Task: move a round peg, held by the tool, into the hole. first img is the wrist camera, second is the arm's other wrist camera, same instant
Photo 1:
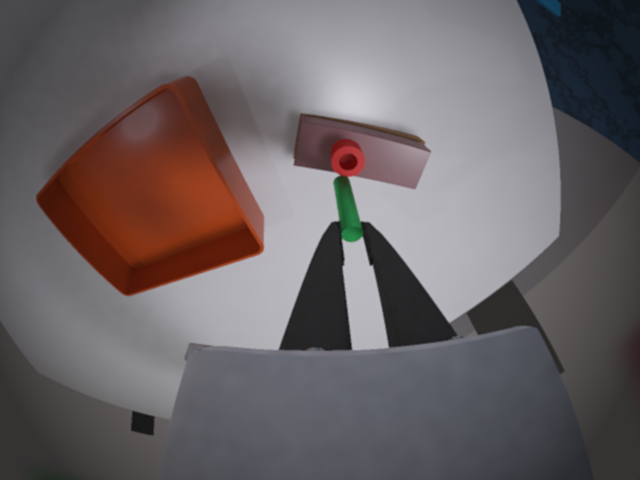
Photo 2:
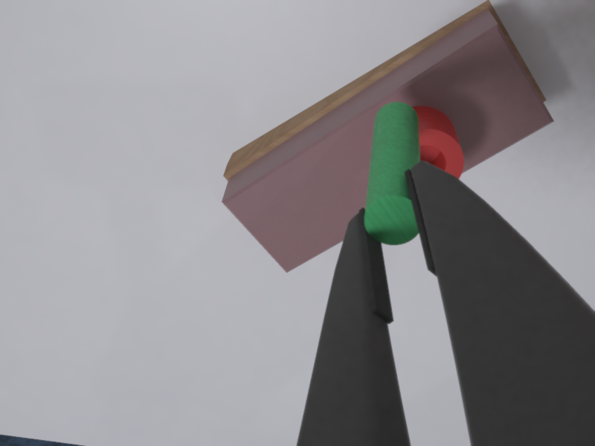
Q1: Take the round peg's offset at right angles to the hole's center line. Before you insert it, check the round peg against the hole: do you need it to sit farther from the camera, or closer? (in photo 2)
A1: Farther
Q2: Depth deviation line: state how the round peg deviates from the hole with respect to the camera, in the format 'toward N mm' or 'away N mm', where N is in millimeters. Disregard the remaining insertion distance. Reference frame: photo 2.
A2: toward 13.1 mm
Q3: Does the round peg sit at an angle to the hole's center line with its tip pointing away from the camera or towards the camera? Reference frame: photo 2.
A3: away
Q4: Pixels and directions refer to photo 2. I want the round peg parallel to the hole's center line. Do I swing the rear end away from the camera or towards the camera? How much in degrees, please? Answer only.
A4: 2° away
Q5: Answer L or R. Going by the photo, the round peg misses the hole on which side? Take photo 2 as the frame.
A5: L
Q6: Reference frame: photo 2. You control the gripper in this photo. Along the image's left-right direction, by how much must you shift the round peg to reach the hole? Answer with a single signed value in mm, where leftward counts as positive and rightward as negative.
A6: -4.4 mm
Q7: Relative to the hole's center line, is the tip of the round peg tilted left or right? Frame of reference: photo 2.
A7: right
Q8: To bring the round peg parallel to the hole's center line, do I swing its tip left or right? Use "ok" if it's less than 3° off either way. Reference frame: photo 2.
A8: left
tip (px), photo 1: (341, 182)
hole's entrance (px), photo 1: (348, 162)
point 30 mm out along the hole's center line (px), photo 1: (354, 186)
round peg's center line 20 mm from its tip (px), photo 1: (345, 201)
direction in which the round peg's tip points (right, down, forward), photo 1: [-0.04, -0.70, 0.72]
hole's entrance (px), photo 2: (423, 165)
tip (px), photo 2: (396, 122)
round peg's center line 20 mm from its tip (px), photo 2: (395, 158)
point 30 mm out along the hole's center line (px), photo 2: (437, 231)
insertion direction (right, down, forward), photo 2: [0.05, -0.54, 0.84]
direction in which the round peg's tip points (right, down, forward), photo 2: [0.13, -0.52, 0.84]
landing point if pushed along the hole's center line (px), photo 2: (396, 121)
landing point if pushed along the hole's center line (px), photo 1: (341, 182)
